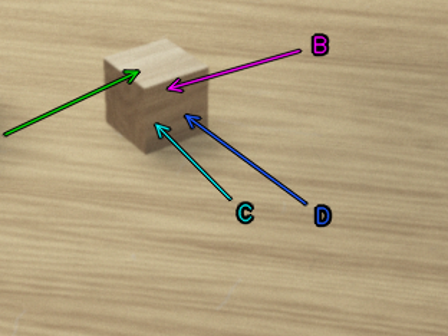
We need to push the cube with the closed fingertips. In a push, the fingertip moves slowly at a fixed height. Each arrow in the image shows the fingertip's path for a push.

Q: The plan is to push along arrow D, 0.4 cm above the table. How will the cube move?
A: It slides, and turns counterclockwise by about 45° (seen from above).
